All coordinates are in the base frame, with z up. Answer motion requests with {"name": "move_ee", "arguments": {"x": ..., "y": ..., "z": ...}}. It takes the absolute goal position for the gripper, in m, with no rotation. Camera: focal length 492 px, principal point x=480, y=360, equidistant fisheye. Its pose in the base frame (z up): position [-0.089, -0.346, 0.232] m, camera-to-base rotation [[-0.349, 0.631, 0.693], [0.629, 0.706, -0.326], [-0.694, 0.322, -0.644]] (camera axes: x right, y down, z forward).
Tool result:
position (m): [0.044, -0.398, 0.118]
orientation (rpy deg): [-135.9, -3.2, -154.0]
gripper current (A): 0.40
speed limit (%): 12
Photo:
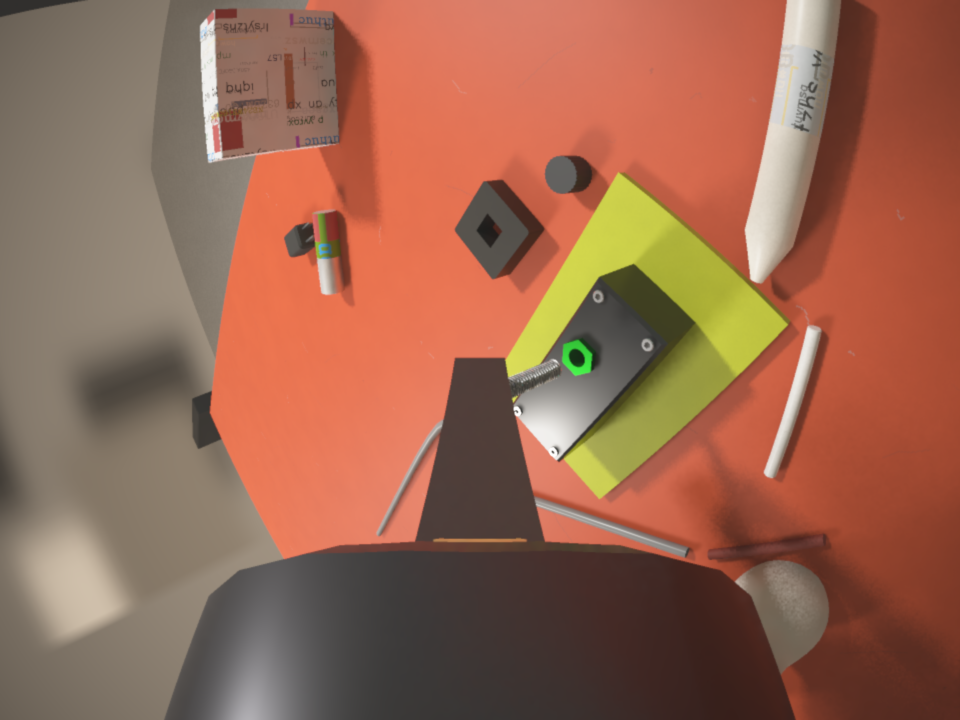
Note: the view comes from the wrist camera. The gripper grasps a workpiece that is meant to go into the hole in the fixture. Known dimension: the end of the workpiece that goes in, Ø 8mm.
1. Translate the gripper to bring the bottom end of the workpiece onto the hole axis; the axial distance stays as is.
{"name": "move_ee", "arguments": {"x": 0.047, "y": -0.398, "z": 0.118}}
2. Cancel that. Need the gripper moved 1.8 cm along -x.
{"name": "move_ee", "arguments": {"x": 0.026, "y": -0.398, "z": 0.118}}
